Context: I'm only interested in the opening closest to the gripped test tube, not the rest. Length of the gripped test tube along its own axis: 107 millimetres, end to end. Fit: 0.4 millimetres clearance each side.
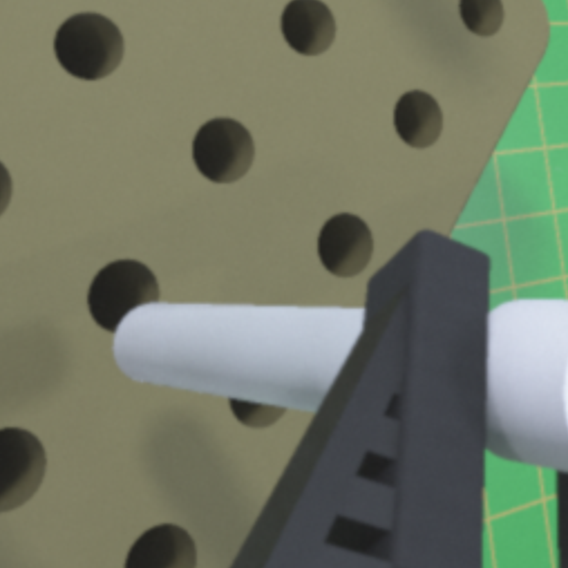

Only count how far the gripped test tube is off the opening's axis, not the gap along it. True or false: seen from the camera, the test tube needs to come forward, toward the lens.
False
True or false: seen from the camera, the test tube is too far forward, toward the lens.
True
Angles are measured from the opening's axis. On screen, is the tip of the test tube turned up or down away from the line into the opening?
up
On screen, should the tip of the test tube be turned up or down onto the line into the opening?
down
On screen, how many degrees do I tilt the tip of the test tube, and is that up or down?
2°, down
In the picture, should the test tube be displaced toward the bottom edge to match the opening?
No
